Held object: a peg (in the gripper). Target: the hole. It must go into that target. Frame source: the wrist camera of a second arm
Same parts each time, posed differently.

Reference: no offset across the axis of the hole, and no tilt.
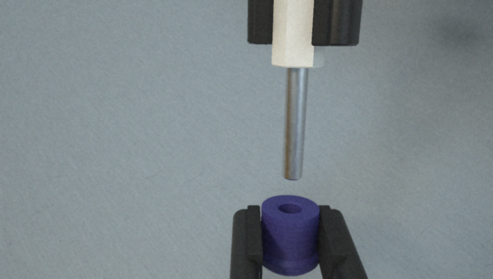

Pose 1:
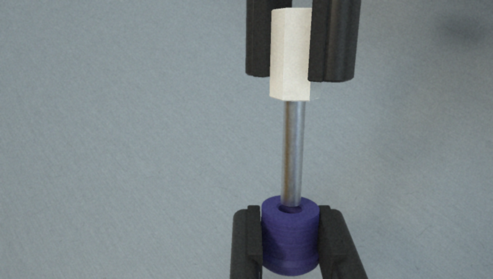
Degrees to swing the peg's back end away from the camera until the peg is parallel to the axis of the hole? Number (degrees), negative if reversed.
0
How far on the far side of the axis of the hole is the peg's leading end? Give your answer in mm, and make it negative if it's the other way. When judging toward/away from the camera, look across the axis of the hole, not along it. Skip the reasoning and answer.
0.1
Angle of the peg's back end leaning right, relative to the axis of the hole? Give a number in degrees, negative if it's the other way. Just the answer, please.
-1
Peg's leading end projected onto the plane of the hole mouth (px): [290, 207]
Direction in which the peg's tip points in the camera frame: [0.00, 0.96, 0.28]

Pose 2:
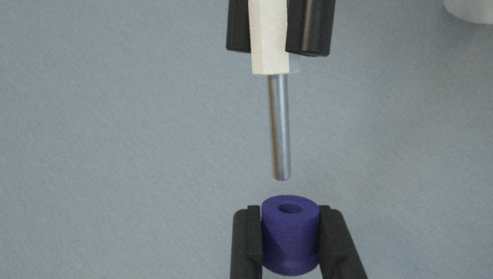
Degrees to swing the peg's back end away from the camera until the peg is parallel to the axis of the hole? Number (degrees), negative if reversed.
-2
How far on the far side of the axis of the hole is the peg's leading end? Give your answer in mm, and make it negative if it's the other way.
6.9
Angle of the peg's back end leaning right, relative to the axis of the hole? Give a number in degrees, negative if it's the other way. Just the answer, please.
-5
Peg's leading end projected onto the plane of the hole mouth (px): [280, 199]
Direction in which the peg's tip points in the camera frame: [0.07, 0.97, 0.23]

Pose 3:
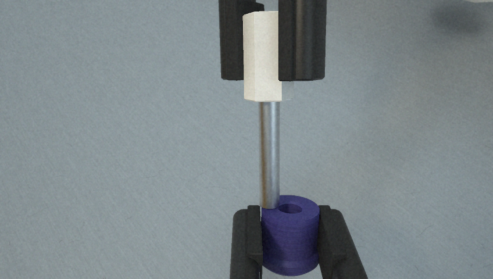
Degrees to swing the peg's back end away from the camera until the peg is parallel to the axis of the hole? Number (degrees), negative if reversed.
-3
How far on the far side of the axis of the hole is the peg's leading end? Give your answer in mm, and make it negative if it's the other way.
-1.0
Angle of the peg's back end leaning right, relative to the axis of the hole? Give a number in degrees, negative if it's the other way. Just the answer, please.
-2
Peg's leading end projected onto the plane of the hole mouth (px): [269, 206]
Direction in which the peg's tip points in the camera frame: [0.02, 0.98, 0.21]
